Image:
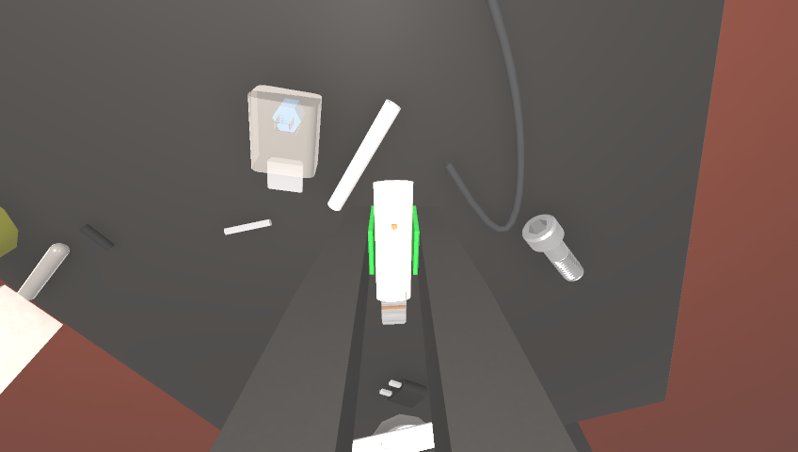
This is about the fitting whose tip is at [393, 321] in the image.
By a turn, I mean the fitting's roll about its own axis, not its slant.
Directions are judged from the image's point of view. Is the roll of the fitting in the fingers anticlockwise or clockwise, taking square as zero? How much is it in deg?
4.1 degrees anticlockwise
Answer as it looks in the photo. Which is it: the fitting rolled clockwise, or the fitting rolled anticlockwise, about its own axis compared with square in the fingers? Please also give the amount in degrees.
4.1 degrees anticlockwise
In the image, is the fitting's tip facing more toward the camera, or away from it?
away
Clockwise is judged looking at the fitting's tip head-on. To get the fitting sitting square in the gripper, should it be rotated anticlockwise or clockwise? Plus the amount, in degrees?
4.1 degrees anticlockwise
